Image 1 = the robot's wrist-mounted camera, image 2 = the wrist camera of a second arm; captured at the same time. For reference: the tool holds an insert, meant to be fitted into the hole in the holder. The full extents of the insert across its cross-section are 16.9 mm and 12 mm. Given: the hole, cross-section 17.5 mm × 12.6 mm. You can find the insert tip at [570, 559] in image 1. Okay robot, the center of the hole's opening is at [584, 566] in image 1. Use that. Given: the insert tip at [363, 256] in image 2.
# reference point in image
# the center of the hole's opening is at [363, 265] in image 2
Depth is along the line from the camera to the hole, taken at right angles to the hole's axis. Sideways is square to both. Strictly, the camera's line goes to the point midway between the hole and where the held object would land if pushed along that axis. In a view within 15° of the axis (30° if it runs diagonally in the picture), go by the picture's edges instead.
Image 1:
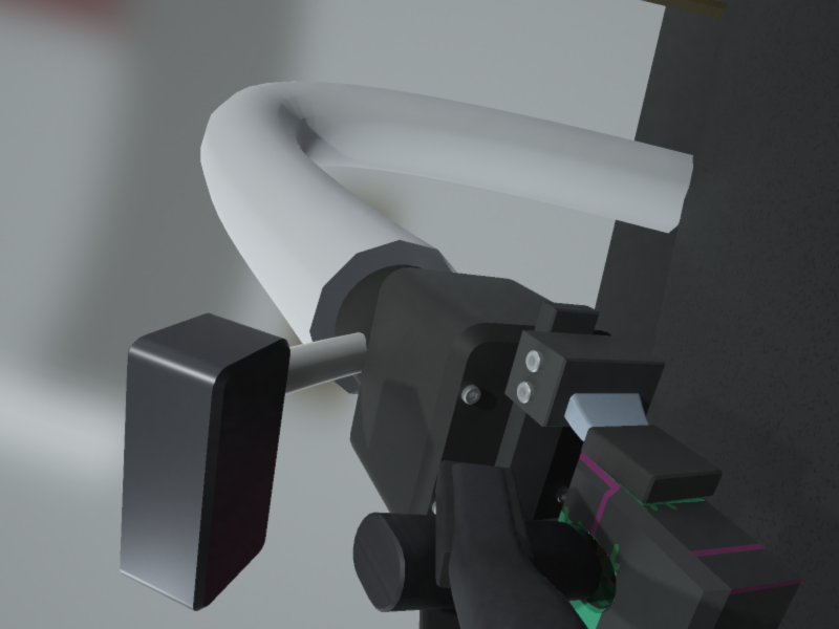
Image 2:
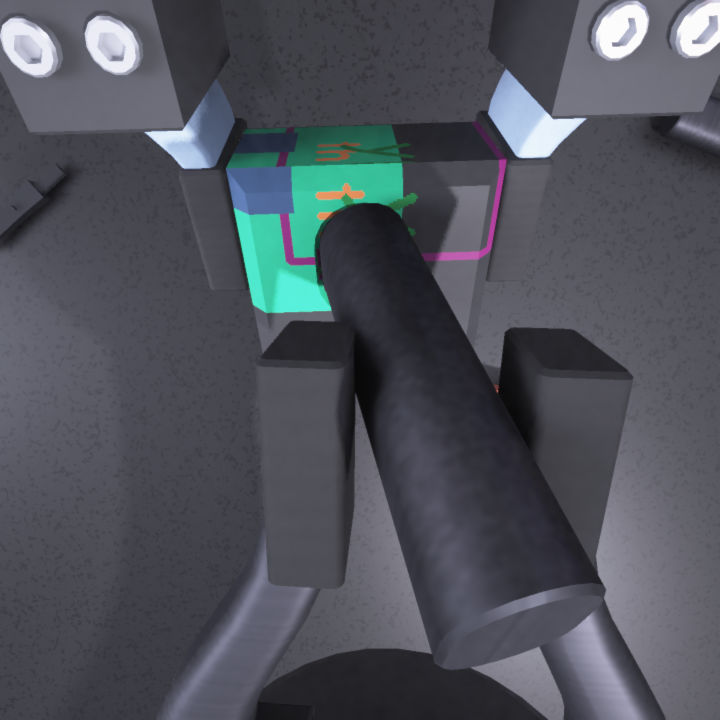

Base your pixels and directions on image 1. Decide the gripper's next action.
Swing the insert's rear end 4° toward the bottom of the picture and 12° away from the viewer, pivoting on its tip. Shift the insert 1.6 mm toward the bottom of the picture and 1.8 mm toward the viewer. Then guide it straight in.
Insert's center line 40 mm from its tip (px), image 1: [416, 560]
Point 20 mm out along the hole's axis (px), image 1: [502, 575]
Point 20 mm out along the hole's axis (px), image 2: [370, 354]
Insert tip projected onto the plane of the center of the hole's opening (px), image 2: [362, 250]
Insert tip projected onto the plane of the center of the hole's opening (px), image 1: [577, 558]
